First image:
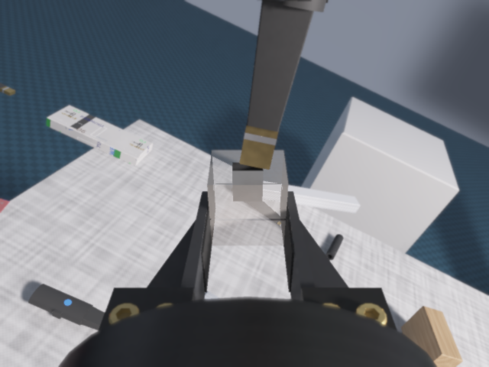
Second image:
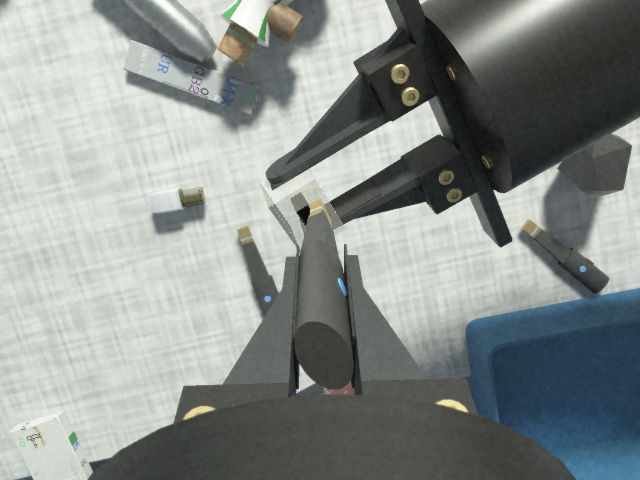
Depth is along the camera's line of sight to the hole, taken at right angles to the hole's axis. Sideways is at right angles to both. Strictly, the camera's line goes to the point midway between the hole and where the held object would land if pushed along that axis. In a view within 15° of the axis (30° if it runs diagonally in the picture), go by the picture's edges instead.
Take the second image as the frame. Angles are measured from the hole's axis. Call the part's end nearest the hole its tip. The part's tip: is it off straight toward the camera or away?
Away, by 9°.
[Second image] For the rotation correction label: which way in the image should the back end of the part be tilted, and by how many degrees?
Right, 9°
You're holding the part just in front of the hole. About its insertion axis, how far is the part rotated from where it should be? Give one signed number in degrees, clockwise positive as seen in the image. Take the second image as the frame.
+7°
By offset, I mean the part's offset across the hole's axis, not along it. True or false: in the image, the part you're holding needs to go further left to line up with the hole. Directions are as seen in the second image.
True
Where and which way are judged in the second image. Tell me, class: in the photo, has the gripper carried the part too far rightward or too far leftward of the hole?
It has carried it too far rightward.
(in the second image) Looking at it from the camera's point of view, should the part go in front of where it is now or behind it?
behind
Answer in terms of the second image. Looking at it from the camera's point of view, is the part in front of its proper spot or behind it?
front
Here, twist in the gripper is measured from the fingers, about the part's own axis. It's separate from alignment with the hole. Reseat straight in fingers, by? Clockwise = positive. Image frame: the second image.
+22°
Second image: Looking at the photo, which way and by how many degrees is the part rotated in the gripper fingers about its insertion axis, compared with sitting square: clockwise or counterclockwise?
counterclockwise, 22°
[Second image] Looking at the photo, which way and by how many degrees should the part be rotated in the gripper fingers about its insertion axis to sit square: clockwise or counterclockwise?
clockwise, 22°
